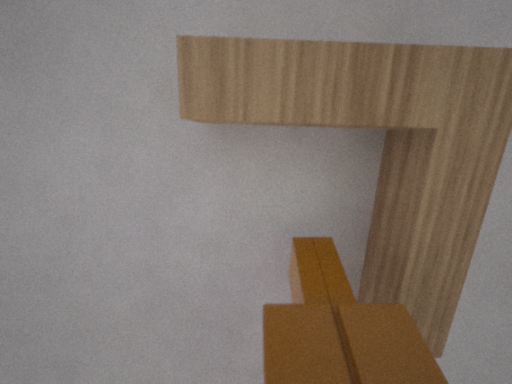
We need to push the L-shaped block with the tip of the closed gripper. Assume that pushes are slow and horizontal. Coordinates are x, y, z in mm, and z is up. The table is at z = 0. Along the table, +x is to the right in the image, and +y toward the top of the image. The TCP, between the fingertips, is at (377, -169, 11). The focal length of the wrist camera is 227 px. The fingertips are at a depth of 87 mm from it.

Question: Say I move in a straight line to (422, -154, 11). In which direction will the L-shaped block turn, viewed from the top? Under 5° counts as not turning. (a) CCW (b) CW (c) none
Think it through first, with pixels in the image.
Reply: The push goes from (307, 254) to (432, 218).
In the image, it goes mostly right.
The center of mass is at (374, 167).
The push's line passes below the center of mass.
Pushing right, below the center of mass, turns it counterclockwise.
Answer: a

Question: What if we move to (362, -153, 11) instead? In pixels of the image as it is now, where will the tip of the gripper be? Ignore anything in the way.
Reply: (269, 214)
